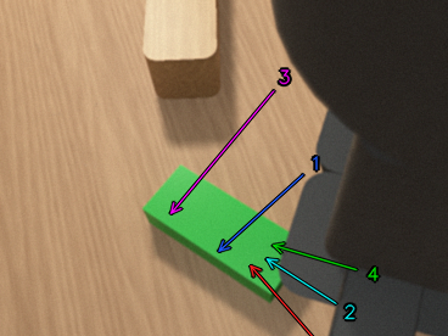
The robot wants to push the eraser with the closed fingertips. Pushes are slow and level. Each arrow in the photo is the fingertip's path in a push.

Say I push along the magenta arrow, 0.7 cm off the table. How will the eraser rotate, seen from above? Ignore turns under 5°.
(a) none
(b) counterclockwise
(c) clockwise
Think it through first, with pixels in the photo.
The push goes from (273, 90) to (171, 213).
In the photo, it goes mostly down.
The center of mass is at (224, 232).
The push's line passes left of the center of mass.
Pushing down, left of the center of mass, turns it counterclockwise.
Answer: b
